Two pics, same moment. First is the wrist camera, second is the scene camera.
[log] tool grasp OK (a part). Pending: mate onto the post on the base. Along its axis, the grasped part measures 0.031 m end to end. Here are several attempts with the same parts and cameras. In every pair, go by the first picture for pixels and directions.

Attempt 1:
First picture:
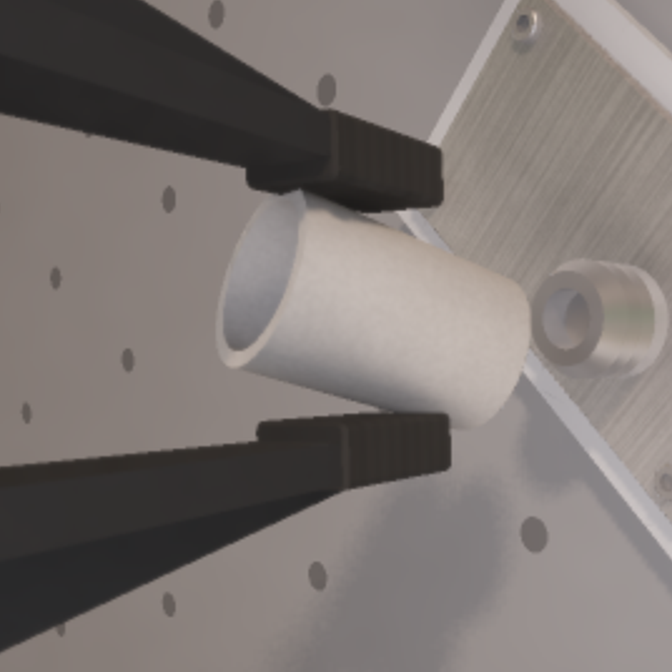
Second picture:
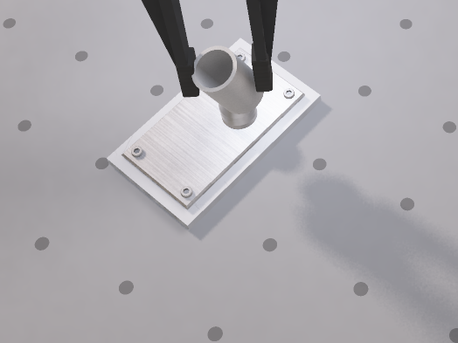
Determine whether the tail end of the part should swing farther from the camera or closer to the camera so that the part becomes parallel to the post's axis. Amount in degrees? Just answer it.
11.6° closer
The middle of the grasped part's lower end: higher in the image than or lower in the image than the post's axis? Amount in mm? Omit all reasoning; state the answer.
5.1 mm lower
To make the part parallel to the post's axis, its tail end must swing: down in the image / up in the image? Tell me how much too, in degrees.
16.4° down
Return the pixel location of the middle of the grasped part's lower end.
(480, 353)
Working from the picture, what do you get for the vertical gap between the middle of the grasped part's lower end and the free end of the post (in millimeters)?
12.7

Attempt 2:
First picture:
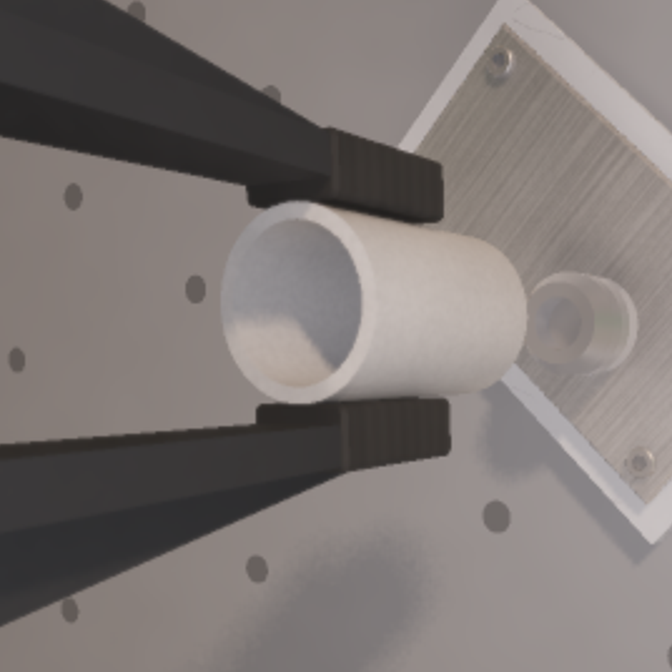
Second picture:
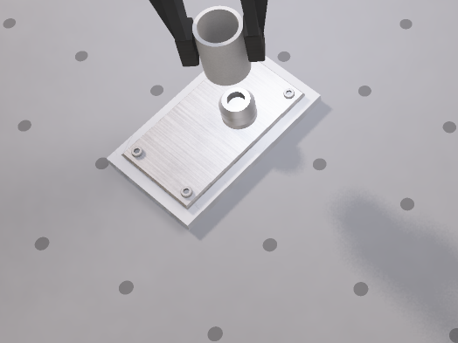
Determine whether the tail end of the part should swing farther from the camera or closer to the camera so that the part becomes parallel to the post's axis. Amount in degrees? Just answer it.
0.0°
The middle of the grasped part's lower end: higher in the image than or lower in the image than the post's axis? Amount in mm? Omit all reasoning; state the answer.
0.0 mm
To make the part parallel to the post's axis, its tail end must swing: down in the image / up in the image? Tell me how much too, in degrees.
0.0°
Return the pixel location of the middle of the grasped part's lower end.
(460, 315)
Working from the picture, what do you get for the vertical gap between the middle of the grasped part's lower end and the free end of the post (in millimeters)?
28.2

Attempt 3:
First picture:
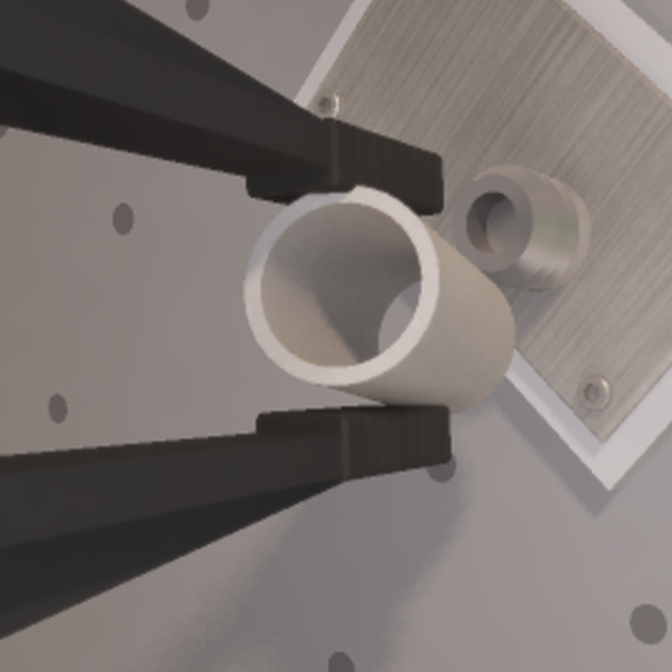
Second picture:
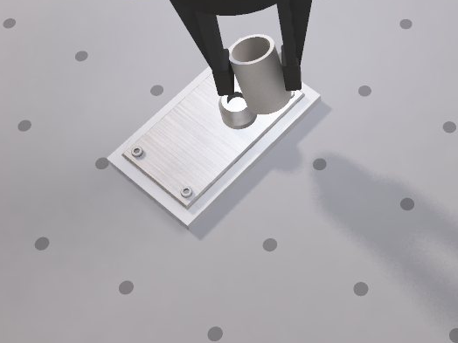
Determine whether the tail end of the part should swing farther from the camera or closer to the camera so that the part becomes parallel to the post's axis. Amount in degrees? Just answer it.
15.9° farther
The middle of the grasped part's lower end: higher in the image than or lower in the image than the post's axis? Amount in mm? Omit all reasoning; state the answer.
17.0 mm lower
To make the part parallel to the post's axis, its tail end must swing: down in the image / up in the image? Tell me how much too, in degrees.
12.1° down
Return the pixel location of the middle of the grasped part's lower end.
(440, 339)
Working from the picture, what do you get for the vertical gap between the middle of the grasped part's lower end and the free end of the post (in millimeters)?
5.8
